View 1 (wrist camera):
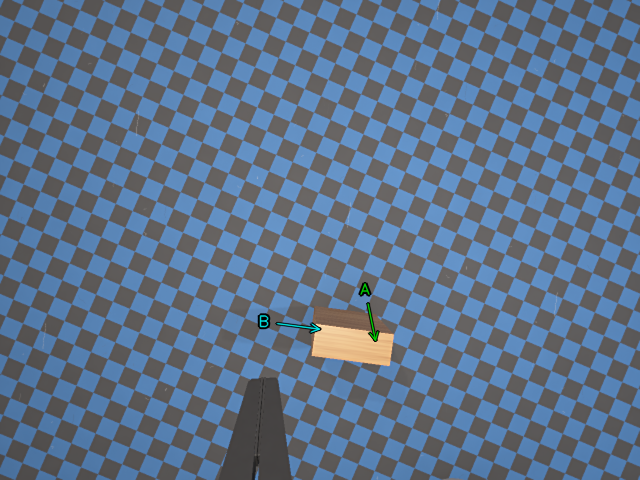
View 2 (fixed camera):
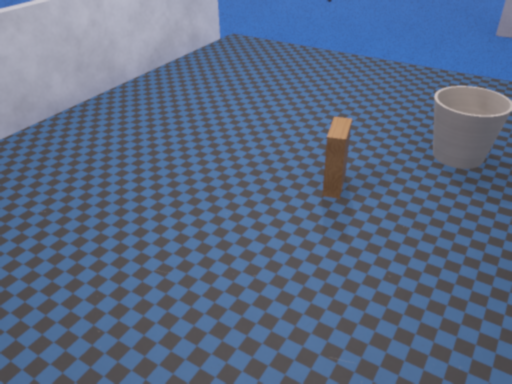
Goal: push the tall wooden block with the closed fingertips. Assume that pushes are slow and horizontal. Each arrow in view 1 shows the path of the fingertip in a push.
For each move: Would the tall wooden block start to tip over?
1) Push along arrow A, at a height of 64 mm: Yes.
